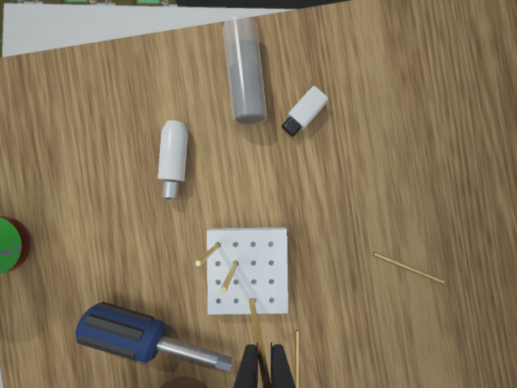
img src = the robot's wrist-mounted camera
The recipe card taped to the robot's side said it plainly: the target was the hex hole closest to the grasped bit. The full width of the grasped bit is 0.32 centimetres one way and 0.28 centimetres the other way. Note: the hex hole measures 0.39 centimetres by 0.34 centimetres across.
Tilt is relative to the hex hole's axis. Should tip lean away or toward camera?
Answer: away
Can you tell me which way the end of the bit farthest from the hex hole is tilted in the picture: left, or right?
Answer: Right
